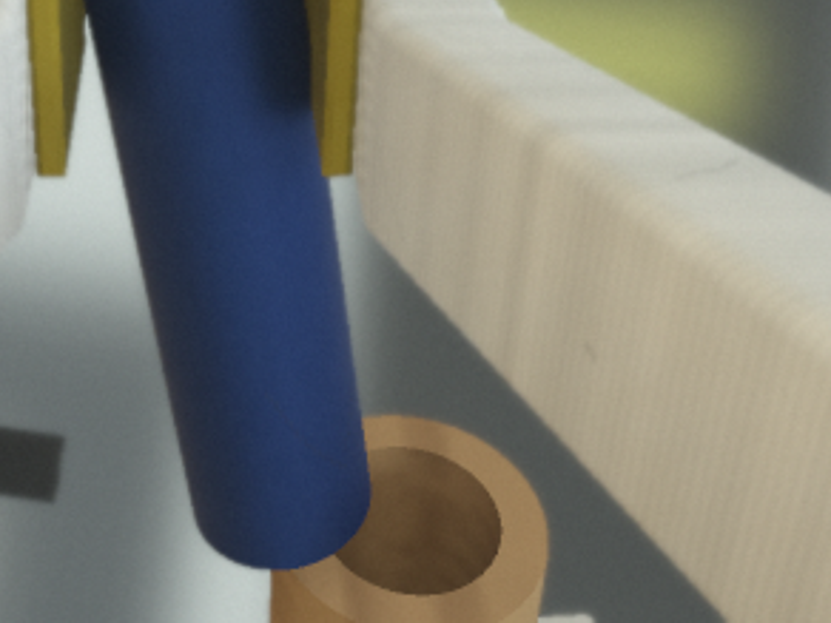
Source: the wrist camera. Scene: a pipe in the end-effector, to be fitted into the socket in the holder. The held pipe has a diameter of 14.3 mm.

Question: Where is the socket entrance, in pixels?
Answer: [408, 516]
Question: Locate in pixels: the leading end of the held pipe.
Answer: [281, 494]
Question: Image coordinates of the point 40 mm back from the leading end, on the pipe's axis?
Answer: [205, 57]
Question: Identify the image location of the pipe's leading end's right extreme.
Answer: [371, 494]
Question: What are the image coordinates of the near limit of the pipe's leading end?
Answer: [272, 570]
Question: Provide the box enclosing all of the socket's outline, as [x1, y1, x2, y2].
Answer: [317, 447, 501, 594]
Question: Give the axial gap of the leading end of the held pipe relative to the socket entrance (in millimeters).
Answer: 2.0 mm
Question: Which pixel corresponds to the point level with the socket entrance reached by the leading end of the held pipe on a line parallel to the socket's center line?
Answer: [280, 512]
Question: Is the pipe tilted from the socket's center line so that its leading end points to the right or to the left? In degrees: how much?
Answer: Right, 9 degrees
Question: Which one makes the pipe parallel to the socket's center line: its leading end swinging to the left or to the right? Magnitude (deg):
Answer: Left, 9 degrees
